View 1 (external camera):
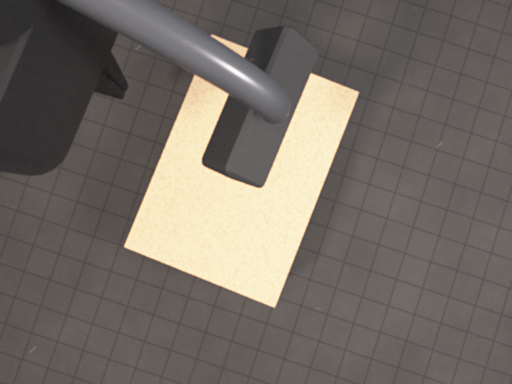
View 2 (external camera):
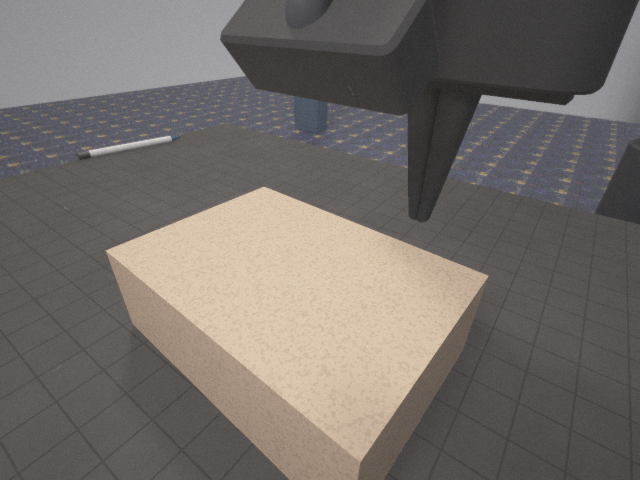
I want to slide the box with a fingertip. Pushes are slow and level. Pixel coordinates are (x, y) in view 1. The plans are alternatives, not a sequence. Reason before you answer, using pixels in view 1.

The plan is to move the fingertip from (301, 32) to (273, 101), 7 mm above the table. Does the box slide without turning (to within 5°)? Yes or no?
Center of mass: (243, 172)
The line of the push goes through the center of mass.
That leaves almost no lever to turn it.
Answer: Yes

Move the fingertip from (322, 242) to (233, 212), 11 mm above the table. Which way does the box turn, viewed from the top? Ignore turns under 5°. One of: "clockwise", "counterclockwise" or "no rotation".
Center of mass: (243, 172)
Looking along the push, its line passes 30 mm left of the center of mass.
Pushing on the left turns it clockwise.
Answer: clockwise

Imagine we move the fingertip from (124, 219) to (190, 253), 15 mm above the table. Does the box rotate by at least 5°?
Center of mass: (243, 172)
Looking along the push, its line passes 72 mm right of the center of mass.
Pushing on the right turns it counterclockwise.
Answer: Yes

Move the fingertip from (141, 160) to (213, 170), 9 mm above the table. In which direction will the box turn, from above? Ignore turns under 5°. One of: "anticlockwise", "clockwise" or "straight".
Center of mass: (243, 172)
The line of the push goes through the center of mass.
That leaves almost no lever to turn it.
Answer: straight

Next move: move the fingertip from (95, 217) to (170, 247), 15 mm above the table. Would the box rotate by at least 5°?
Center of mass: (243, 172)
Looking along the push, its line passes 72 mm right of the center of mass.
Pushing on the right turns it counterclockwise.
Answer: Yes
